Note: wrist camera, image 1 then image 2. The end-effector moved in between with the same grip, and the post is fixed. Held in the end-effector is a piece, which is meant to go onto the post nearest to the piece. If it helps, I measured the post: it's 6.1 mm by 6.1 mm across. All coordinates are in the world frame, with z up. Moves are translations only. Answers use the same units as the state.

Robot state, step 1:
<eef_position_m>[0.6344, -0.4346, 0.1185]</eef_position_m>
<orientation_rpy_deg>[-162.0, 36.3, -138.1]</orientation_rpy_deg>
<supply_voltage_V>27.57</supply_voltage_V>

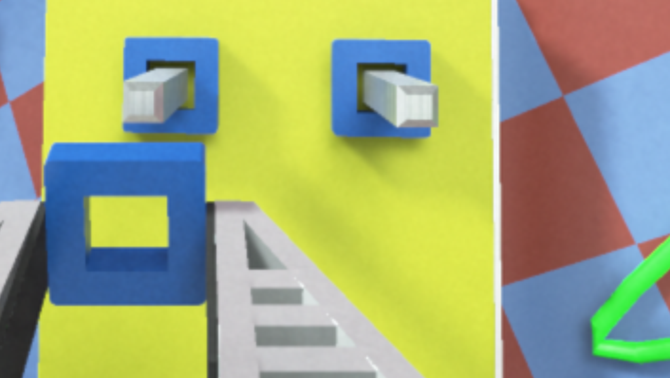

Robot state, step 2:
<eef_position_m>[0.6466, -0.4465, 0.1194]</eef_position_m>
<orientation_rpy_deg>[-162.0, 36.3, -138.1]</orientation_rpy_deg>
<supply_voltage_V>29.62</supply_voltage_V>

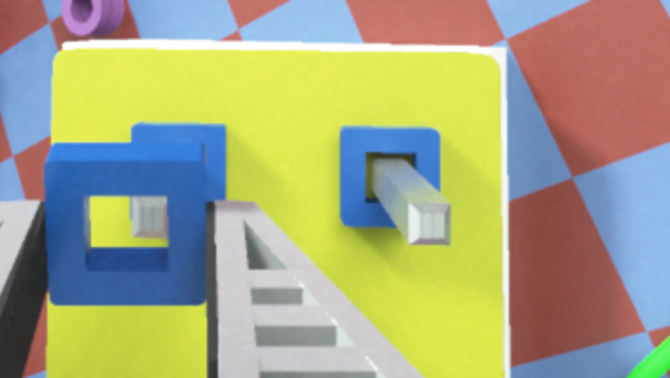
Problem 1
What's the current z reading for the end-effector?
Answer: 0.1194
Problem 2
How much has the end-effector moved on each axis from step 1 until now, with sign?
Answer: [0.0122, -0.0119, 0.0009]
